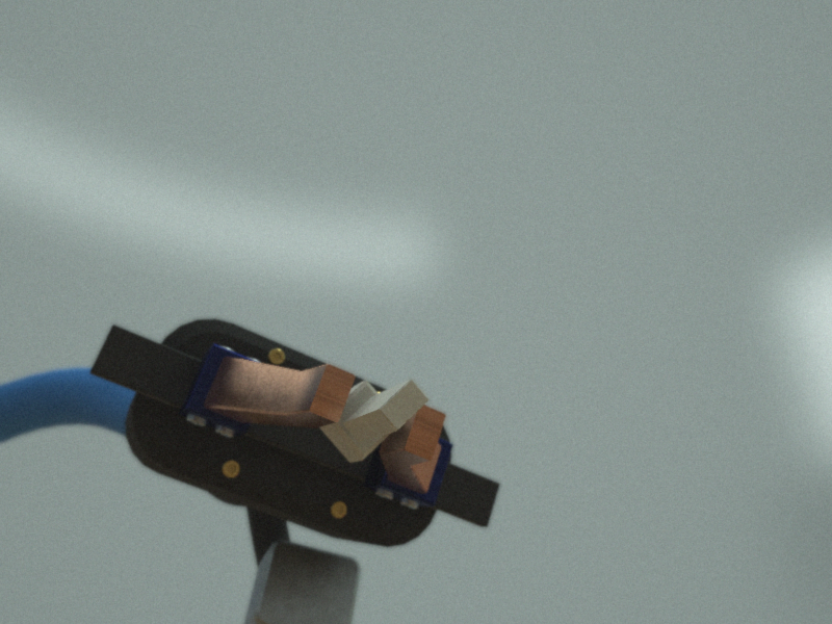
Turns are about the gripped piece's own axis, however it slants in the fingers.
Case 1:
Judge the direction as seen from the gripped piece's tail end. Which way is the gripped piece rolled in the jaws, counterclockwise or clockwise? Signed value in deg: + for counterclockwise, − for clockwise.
27.5
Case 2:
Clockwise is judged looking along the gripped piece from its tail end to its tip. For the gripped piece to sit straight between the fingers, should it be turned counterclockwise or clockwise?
Clockwise
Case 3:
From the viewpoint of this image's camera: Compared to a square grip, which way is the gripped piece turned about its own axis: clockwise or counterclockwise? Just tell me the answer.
Clockwise
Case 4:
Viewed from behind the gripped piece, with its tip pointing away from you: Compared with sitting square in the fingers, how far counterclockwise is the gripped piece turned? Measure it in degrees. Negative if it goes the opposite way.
27.5
